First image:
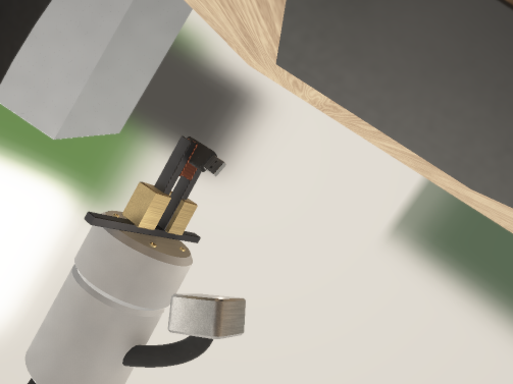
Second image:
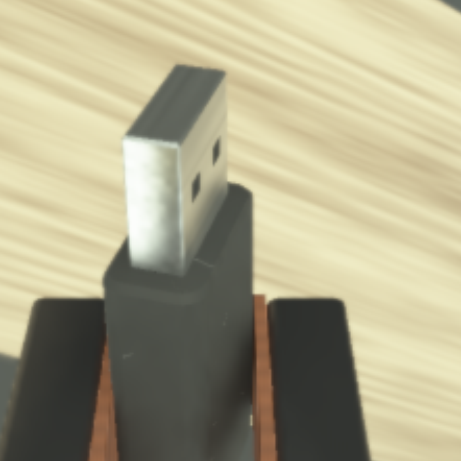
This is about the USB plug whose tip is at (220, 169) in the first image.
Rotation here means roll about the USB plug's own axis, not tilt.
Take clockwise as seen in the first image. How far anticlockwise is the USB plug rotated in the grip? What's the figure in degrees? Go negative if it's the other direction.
-17.0
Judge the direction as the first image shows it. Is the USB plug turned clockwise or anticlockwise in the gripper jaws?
Clockwise
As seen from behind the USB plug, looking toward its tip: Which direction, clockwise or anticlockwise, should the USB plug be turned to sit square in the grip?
Clockwise
